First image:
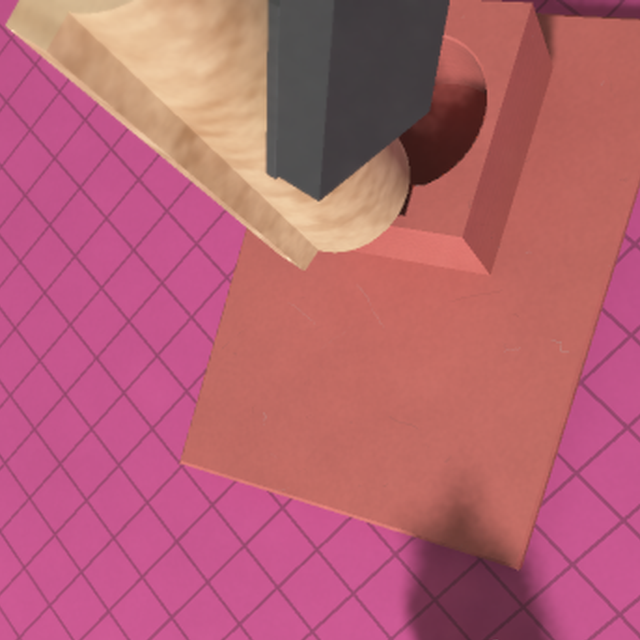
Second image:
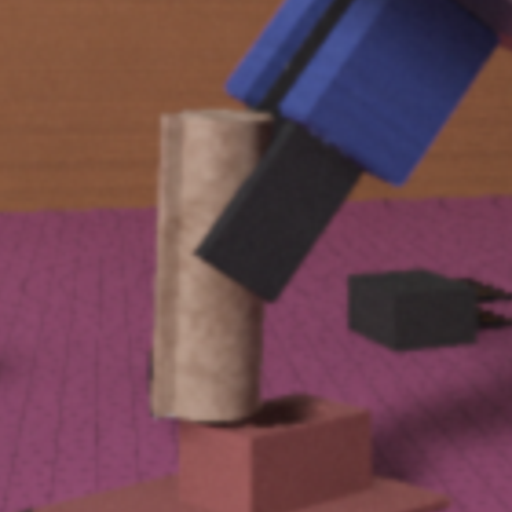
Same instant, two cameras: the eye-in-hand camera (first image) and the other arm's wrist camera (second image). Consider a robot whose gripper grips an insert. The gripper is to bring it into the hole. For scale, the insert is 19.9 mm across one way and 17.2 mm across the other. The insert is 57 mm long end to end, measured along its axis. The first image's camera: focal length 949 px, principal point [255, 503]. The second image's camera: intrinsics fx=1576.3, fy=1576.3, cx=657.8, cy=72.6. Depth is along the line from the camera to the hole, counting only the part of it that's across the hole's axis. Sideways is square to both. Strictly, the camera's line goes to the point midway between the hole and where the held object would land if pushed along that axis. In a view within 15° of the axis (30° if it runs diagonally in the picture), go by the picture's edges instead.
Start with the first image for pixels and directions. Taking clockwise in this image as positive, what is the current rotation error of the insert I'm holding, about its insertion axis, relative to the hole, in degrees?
+19°
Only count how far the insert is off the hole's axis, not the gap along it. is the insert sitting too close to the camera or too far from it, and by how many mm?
too close to the camera, 2.9 mm
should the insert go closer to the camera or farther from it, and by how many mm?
farther from the camera, 2.9 mm
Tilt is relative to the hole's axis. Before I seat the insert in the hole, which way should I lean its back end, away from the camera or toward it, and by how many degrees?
Away from the camera, by 3 degrees.
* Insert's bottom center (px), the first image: [342, 184]
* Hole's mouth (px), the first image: [407, 111]
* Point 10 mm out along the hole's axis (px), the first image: [382, 73]
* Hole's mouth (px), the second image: [276, 414]
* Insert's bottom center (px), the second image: [214, 407]
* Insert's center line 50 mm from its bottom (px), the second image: [224, 149]
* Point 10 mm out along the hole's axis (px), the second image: [276, 363]
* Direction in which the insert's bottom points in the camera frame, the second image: [-0.06, 1.00, 0.08]
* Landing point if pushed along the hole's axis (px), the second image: [214, 420]
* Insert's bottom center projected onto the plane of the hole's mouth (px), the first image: [349, 192]
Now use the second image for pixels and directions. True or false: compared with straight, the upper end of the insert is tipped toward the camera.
True
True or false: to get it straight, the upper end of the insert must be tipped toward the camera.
False
